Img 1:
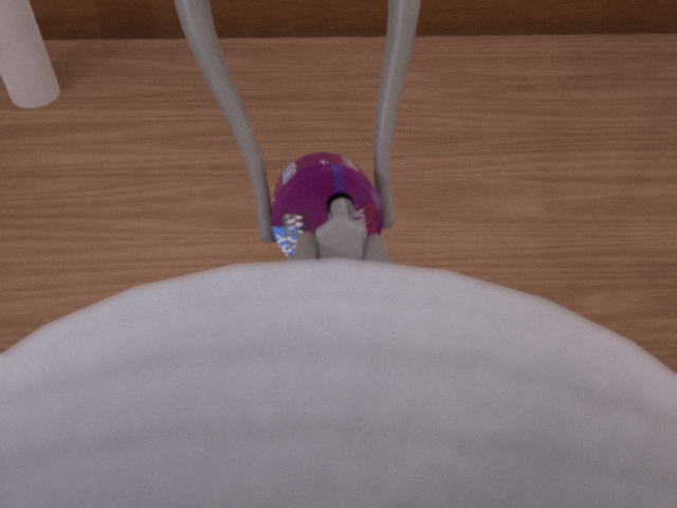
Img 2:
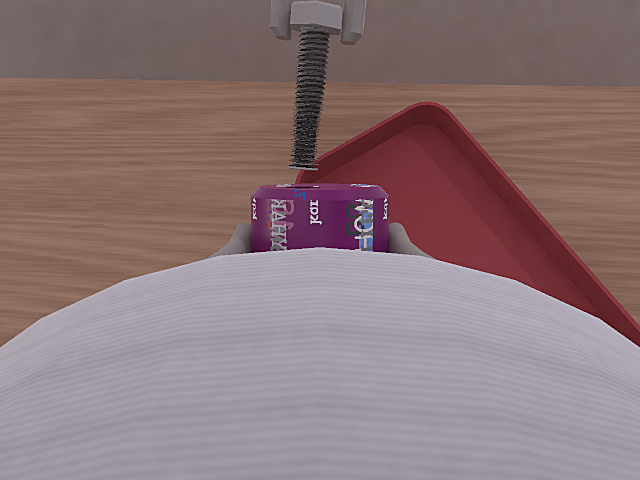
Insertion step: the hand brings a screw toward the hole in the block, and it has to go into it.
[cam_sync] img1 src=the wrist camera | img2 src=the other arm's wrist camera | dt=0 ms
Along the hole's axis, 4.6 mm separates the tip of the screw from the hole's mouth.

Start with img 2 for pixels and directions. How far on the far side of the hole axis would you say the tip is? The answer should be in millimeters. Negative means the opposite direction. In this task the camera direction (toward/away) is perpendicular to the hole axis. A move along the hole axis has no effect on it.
0.3
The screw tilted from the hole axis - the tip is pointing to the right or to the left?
left
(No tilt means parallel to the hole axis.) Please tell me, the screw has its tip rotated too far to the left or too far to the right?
Too far to the left.
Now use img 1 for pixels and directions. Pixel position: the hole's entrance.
(340, 205)
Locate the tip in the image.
(341, 210)
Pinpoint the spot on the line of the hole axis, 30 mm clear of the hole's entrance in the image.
(349, 229)
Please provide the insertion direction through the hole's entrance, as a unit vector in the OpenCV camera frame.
[-0.08, -0.30, 0.95]
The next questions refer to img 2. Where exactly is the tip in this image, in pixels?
(302, 169)
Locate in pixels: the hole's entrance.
(303, 187)
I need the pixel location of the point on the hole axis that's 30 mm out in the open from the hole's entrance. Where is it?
(302, 68)
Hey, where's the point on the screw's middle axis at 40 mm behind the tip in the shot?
(317, 8)
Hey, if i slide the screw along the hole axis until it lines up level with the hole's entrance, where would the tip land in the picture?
(302, 187)
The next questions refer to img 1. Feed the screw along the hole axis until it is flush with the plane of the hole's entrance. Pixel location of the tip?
(340, 206)
